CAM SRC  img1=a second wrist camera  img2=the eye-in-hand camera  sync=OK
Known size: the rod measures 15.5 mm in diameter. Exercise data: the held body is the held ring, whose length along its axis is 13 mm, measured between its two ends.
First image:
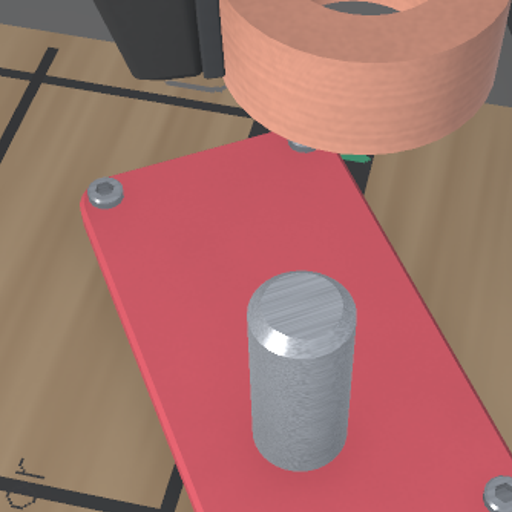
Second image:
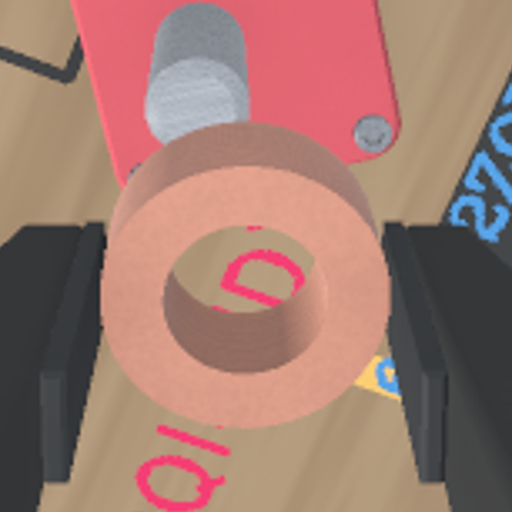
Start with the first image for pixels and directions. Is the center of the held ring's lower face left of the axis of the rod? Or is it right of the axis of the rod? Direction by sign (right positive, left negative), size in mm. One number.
5.5

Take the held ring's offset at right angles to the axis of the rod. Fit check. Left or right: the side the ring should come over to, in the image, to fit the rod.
Left
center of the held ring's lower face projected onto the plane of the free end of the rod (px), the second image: (235,112)
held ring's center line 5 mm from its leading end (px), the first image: (360,17)
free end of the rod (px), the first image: (302,305)

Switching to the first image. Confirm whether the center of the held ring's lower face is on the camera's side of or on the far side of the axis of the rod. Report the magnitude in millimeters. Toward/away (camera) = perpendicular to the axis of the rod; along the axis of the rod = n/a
1.1 mm to the far side

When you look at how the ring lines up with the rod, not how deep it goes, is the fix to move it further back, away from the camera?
No
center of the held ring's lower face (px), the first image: (357,53)

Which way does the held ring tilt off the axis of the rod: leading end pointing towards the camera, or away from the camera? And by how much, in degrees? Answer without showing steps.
1.3 deg away
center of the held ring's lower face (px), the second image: (242,244)
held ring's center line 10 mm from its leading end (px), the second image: (245,288)

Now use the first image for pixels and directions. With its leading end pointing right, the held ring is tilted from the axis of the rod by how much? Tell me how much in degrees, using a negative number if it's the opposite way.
-0.6

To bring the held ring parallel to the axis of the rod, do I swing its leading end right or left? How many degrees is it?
0.6 deg right
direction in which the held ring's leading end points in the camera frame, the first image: [-0.03, 0.55, 0.84]
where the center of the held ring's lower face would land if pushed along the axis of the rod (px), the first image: (341,300)
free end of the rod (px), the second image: (197,112)

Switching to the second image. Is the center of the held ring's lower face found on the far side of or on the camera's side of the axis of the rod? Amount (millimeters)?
0.1 mm to the far side
